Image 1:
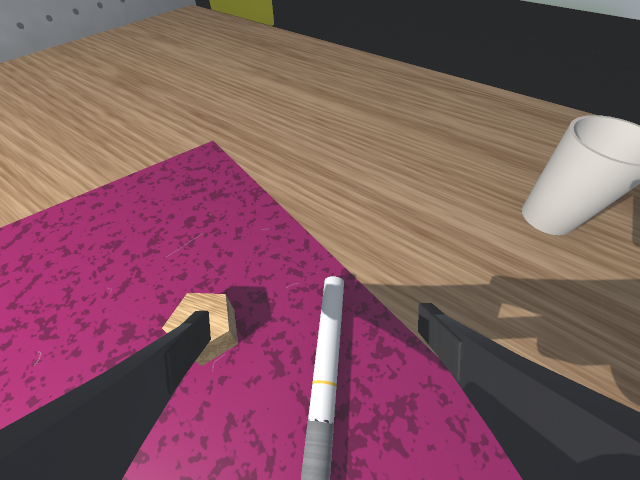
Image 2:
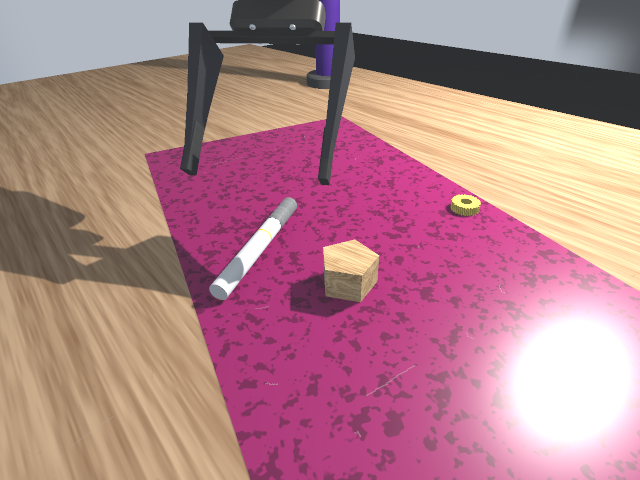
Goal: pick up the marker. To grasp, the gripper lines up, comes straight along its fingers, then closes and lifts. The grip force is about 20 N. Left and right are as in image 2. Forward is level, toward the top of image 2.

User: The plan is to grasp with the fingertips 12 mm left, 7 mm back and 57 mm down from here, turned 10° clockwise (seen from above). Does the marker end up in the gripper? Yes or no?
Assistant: No
